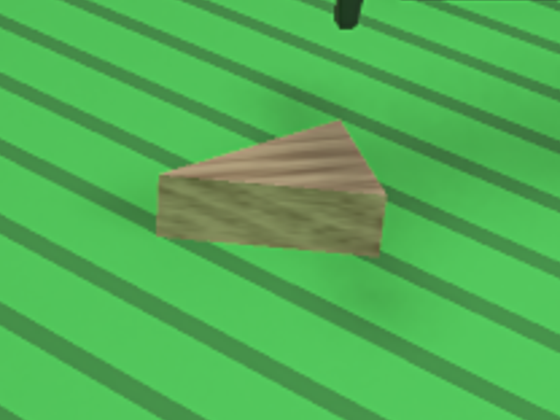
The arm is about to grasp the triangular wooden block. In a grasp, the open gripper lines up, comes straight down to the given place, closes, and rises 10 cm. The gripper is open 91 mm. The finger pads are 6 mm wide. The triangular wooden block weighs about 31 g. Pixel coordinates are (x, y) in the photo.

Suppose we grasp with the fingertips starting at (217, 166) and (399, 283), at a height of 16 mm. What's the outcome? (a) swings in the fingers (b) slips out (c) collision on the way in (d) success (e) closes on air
d
